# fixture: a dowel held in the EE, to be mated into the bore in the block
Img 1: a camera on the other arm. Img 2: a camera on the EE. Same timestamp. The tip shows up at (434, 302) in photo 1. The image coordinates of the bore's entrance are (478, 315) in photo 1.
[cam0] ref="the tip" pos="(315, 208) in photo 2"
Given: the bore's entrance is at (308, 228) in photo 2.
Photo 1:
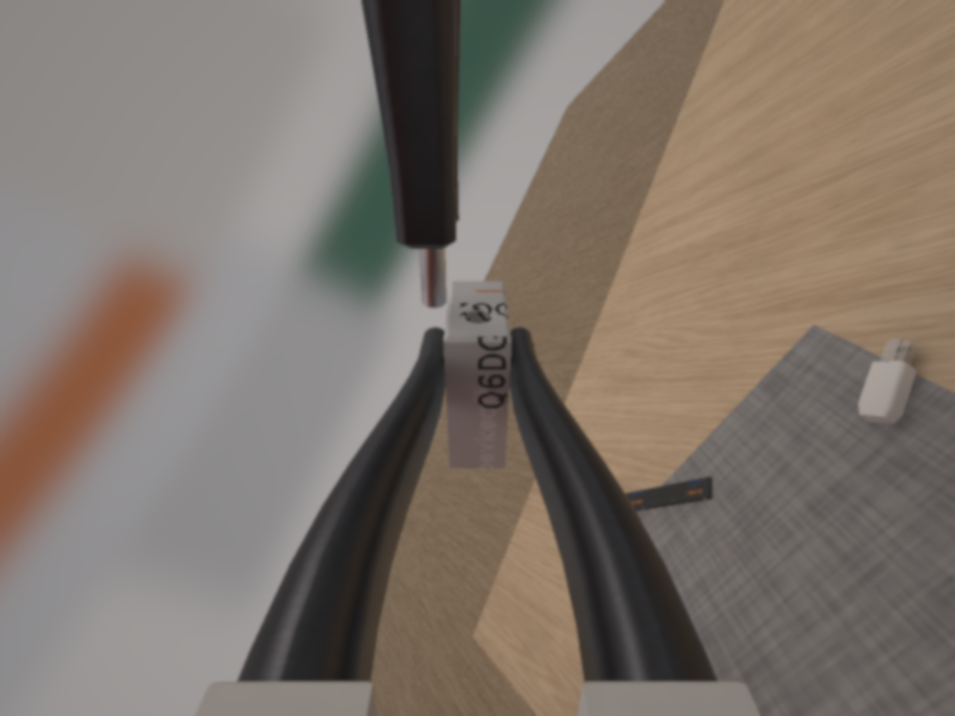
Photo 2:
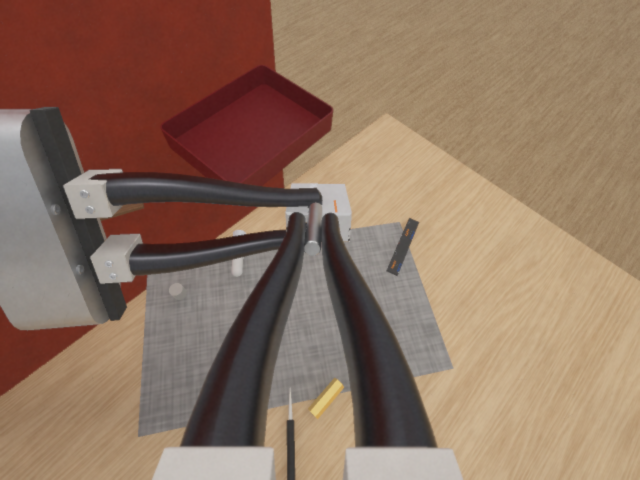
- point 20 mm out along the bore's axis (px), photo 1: (478, 249)
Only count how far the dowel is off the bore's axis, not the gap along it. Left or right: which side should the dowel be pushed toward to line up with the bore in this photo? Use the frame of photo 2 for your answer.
left
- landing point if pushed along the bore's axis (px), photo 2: (315, 207)
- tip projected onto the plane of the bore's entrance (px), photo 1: (434, 308)
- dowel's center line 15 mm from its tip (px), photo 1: (432, 254)
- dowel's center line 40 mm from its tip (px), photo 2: (312, 247)
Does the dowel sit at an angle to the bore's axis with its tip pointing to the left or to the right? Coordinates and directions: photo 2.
right
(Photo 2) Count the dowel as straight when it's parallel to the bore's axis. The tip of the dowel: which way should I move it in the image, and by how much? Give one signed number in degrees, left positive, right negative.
2.0°
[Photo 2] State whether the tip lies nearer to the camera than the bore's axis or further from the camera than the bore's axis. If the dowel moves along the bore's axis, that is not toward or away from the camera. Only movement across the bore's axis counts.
nearer
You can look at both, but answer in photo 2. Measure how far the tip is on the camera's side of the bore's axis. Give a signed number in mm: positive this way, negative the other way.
13
